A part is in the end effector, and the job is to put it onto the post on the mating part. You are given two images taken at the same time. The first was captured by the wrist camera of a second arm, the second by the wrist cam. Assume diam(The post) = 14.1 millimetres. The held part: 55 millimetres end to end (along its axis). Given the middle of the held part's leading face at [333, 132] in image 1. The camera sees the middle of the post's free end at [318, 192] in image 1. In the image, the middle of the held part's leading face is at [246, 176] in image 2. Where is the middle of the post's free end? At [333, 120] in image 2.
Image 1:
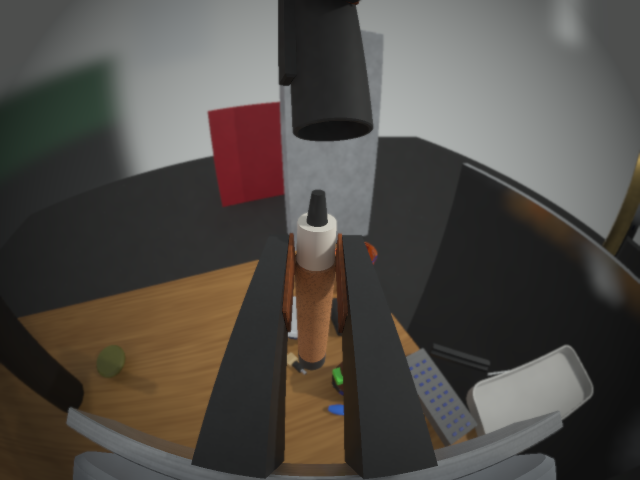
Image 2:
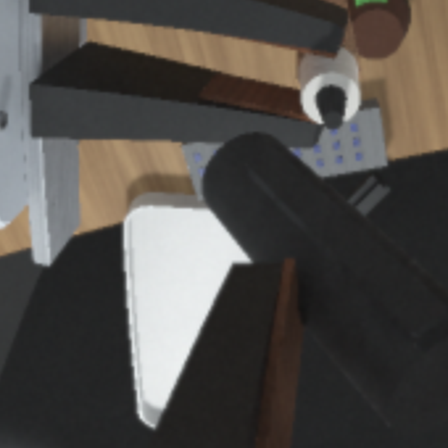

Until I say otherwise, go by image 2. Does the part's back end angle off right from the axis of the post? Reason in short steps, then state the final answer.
Leading end at [246, 176]
50 mm back along its center line: [418, 356]
If it were straight, that would be at [226, 404]
The difference has a component of 196.6 px right
At about 8.29 px/mm, that's 196.6 / 8.29 = 23.7 mm
Its back end leans asin(23.7 / 50) = 28° that way, so its leading end points left
Answer: yes
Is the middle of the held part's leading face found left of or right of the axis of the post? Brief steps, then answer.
Leading end at [246, 176], post at [333, 120]
Gap along the axis ≈ 22.0 mm
Pushed straight on, it lands at [253, 119]
Its miss has a component of 80.2 px left
Scale that way ≈ 4.93 px/mm
Offset = 80.2 / 4.93 = 16.3 mm
Answer: left
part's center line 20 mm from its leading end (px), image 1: [326, 54]
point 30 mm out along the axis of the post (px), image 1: [322, 91]
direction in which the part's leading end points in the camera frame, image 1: [0.06, 0.99, 0.14]
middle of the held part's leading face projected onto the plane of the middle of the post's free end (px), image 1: [327, 220]
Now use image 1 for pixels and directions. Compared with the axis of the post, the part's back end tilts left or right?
left
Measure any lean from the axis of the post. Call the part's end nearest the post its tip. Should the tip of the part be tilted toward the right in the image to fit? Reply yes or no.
no
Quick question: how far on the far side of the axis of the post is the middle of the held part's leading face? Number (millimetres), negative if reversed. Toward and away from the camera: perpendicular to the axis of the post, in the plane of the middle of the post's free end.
-16.0
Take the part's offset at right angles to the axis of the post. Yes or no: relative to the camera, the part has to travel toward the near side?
No
